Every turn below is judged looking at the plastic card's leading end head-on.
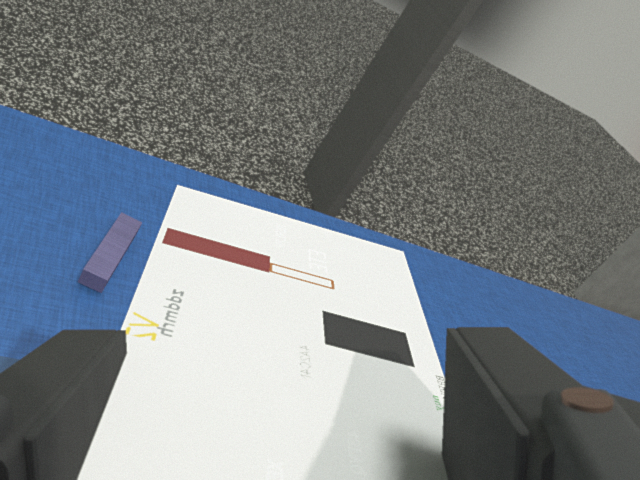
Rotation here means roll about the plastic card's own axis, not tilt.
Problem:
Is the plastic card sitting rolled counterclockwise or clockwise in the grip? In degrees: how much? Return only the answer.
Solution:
18.8° counterclockwise

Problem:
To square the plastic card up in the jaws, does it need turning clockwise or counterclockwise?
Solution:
clockwise
